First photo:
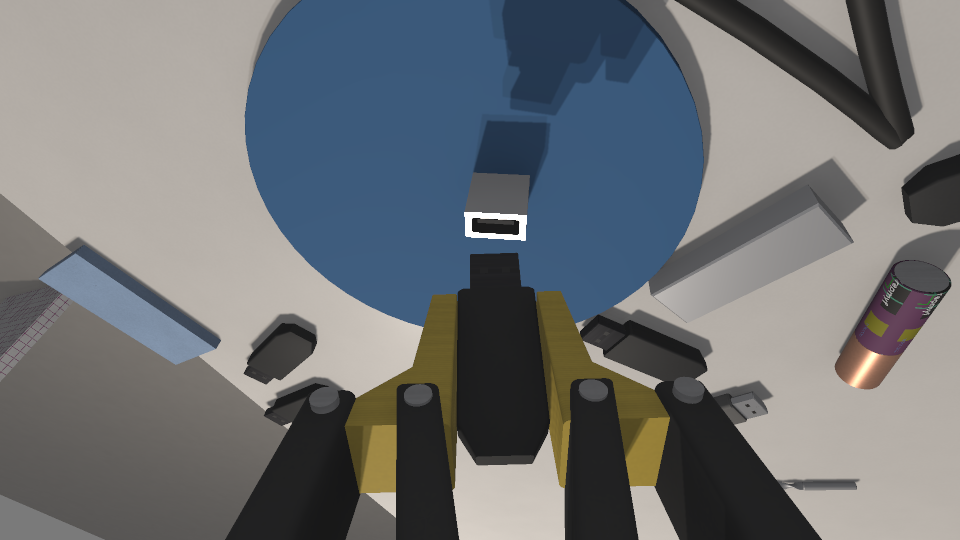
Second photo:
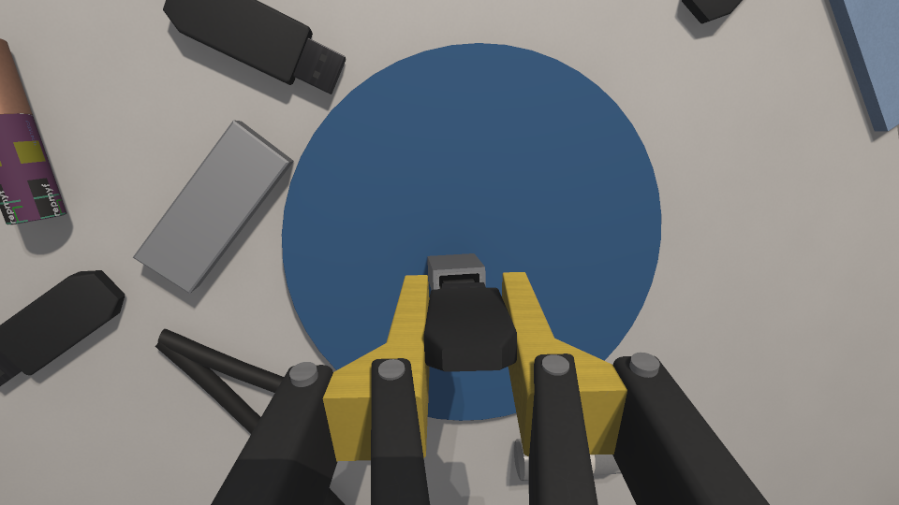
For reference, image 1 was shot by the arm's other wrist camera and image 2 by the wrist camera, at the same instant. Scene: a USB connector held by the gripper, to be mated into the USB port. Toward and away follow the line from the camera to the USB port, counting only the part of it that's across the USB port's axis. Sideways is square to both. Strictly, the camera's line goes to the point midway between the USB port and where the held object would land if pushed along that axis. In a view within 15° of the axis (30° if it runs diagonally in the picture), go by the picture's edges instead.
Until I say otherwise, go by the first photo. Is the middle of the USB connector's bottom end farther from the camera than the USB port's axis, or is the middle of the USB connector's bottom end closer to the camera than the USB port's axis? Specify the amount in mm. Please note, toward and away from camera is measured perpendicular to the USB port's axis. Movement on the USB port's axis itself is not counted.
farther, 1.0 mm
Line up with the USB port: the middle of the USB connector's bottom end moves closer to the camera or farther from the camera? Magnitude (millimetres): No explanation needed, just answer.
closer, 1.0 mm
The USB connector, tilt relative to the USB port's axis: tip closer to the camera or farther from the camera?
closer
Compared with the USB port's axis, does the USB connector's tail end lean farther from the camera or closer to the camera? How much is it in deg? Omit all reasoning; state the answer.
farther, 3.3°
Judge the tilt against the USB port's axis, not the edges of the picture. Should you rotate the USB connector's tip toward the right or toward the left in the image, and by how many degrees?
Toward the right, 8.1°
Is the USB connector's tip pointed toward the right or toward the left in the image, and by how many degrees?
Toward the left, 8.1°
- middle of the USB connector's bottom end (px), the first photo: (493, 258)
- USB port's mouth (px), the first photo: (495, 226)
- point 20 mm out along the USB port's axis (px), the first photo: (487, 280)
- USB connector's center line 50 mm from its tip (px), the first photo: (504, 458)
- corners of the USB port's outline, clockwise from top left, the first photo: (471, 217), (519, 220), (518, 235), (472, 232)
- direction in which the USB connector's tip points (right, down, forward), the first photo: [-0.01, -0.75, 0.66]
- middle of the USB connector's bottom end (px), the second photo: (463, 290)
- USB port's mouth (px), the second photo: (459, 282)
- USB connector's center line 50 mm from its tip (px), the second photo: (472, 358)
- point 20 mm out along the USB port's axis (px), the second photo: (471, 304)
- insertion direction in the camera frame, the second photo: [-0.13, -0.23, 0.97]
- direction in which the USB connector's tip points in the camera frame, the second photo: [0.01, -0.16, 0.99]
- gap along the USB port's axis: 11.3 mm
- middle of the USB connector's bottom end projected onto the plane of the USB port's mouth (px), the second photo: (457, 278)
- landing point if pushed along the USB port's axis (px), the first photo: (497, 229)
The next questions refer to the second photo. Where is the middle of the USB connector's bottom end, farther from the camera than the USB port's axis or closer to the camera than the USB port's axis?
closer
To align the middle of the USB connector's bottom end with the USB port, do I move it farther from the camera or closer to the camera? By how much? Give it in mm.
farther, 1.3 mm
